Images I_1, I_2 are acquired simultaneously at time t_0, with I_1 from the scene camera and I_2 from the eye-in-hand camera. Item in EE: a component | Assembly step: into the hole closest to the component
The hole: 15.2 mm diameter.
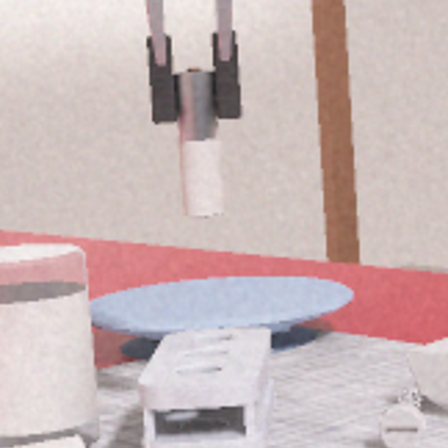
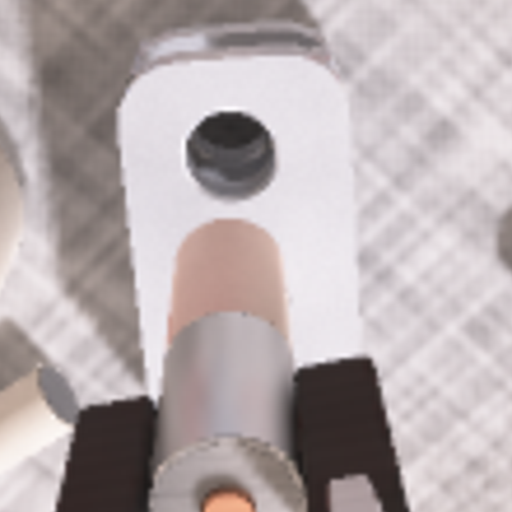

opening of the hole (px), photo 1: (212, 337)
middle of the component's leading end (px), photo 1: (203, 214)
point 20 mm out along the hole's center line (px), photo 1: (208, 281)
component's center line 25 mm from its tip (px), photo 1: (198, 143)
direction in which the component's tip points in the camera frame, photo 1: [0.06, 0.99, 0.14]
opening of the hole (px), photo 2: (230, 155)
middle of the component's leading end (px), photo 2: (229, 267)
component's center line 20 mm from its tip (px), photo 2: (229, 342)
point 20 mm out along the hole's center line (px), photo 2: (230, 199)
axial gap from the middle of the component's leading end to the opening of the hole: 44 mm
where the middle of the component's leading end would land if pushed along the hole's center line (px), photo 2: (230, 155)
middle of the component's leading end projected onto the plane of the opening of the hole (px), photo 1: (212, 337)
